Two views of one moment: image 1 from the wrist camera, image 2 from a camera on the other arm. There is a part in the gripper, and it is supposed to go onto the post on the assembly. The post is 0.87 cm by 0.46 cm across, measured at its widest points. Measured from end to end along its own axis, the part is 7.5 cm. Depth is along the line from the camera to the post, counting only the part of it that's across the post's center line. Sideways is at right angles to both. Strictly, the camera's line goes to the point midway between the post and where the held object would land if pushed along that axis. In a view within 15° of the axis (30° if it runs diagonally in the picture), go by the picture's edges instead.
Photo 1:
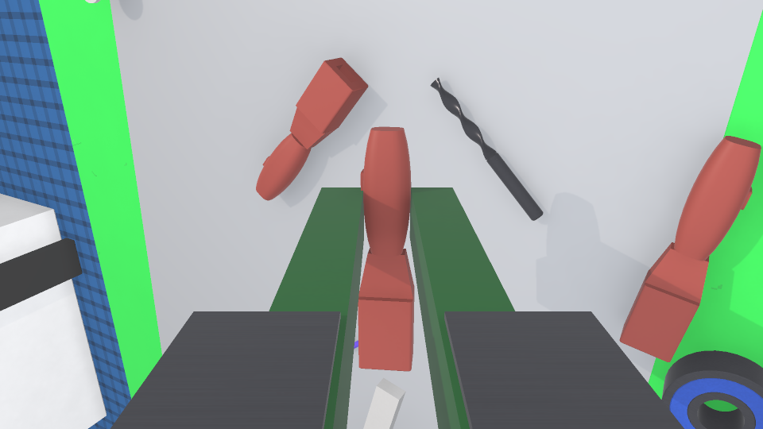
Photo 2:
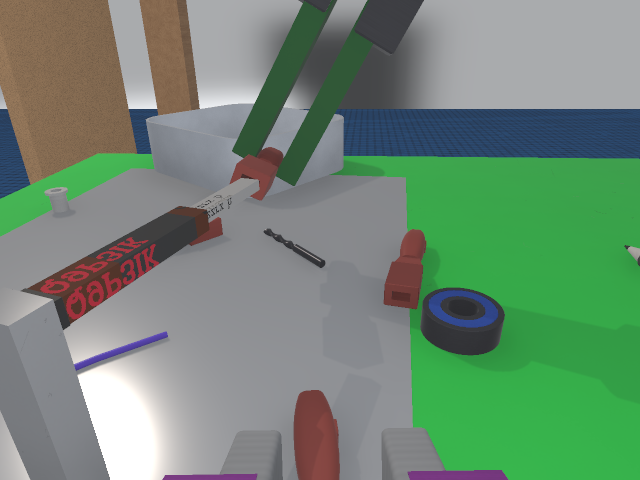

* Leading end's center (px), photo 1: [386, 359]
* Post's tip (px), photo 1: [391, 388]
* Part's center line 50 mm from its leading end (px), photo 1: [387, 212]
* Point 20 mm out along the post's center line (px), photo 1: [405, 344]
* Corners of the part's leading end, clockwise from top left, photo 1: [363, 348], [413, 351], [411, 372], [358, 368]
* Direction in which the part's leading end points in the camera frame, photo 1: [0.00, 0.96, 0.29]
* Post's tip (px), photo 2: [250, 183]
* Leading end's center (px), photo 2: [249, 182]
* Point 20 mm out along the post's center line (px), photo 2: [270, 171]
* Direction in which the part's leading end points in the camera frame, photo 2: [-0.06, 0.35, -0.93]
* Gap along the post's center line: 0.80 cm
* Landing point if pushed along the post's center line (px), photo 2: [240, 187]
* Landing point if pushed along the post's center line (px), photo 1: [381, 376]

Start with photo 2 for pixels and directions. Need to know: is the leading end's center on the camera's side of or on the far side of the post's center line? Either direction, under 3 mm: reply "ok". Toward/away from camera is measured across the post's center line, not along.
Far side

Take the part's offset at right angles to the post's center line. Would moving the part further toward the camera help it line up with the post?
Yes

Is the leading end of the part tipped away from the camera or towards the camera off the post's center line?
Towards

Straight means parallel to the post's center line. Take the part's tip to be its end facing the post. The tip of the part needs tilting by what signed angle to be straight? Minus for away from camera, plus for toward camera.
-18°

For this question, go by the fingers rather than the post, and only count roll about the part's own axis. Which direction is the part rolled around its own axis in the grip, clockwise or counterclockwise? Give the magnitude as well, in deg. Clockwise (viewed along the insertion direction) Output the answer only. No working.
Clockwise, 6 deg

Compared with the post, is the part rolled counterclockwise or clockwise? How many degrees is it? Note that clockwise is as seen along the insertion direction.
Counterclockwise, 23 deg
